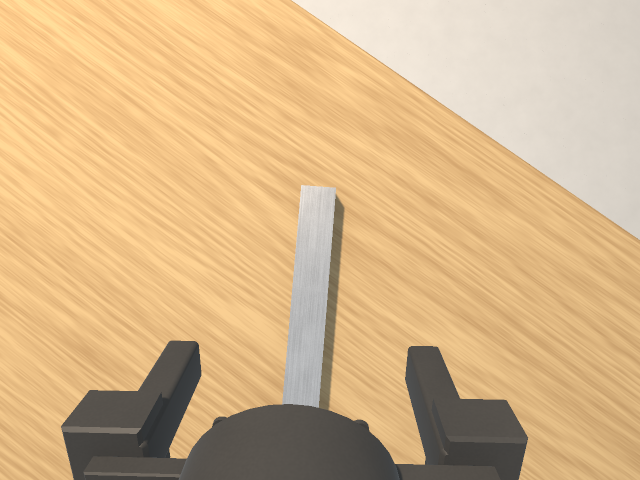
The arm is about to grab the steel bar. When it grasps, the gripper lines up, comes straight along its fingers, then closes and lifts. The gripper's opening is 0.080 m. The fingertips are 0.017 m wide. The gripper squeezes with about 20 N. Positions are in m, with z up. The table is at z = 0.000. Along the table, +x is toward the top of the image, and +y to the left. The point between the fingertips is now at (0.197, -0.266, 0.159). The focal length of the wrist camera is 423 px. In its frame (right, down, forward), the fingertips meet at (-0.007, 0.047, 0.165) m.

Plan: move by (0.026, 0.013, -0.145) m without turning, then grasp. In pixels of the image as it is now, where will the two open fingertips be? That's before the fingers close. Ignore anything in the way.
(241, 286) and (349, 288)

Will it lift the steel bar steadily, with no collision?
Yes
